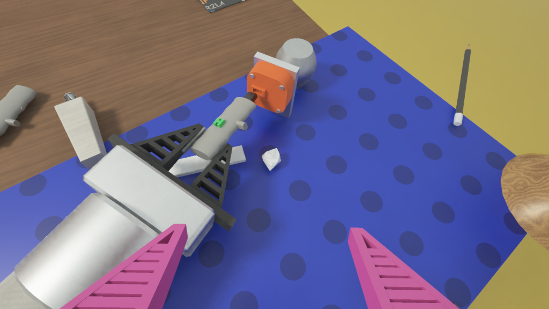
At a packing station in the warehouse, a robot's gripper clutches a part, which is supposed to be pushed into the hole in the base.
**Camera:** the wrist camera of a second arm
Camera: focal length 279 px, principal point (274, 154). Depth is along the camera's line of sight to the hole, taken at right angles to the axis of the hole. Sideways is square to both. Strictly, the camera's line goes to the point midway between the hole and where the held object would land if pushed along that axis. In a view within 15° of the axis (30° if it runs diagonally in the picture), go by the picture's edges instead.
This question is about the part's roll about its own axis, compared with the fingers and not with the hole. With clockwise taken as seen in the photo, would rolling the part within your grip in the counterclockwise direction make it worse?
Yes
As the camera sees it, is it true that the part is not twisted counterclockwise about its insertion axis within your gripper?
No
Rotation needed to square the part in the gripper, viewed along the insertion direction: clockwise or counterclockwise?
Clockwise
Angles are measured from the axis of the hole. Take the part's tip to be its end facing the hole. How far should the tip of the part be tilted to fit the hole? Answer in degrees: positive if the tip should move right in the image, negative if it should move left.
-6°
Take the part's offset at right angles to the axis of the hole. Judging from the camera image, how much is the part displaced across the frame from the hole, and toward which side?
2.3 mm toward the left
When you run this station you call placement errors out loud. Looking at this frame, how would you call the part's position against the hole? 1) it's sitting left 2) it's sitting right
1
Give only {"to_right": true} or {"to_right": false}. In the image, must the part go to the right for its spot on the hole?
{"to_right": true}
